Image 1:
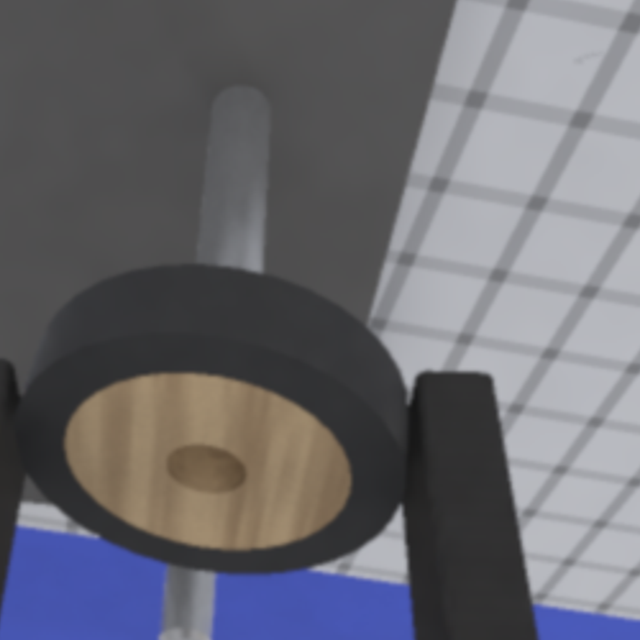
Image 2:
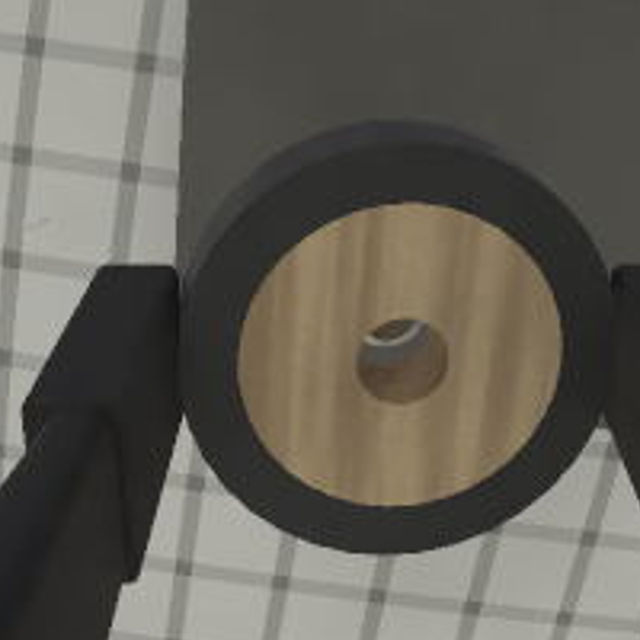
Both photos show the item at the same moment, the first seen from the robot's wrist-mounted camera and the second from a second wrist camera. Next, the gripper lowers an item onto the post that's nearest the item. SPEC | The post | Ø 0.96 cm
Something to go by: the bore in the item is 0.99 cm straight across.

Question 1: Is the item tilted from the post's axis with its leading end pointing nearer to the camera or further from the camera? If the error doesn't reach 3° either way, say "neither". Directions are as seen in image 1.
neither
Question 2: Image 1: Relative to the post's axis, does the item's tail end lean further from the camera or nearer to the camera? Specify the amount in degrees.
0°
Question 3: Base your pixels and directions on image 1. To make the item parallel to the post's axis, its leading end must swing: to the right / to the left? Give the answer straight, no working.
Left
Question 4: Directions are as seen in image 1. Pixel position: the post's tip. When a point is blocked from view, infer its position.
(221, 377)
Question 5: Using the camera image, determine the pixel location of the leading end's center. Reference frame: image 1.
(220, 397)
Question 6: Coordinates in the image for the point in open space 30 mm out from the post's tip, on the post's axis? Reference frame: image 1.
(206, 579)
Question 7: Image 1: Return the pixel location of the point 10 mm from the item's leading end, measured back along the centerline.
(207, 460)
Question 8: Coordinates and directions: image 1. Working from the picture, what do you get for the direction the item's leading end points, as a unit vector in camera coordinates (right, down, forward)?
[0.16, -0.75, 0.64]
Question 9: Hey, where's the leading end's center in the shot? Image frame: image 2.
(387, 323)
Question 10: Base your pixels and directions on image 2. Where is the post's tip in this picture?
(386, 312)
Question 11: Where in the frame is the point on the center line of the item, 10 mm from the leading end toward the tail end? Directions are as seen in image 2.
(400, 357)
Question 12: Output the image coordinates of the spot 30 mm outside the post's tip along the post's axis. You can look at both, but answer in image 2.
(402, 425)
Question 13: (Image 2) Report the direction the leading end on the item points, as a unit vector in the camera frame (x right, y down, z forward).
[-0.12, -0.33, 0.94]
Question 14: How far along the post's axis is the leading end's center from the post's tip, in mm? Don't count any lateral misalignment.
3 mm
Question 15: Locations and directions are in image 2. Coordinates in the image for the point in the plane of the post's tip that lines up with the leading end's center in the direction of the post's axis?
(385, 312)
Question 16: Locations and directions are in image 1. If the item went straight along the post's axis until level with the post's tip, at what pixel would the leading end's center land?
(221, 377)
